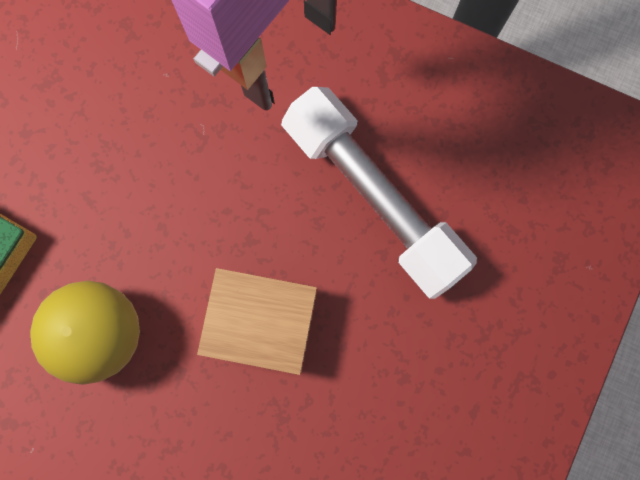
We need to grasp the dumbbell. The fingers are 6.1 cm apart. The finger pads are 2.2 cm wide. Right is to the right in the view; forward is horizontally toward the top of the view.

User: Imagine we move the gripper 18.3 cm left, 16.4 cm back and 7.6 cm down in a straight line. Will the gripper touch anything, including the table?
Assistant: Yes
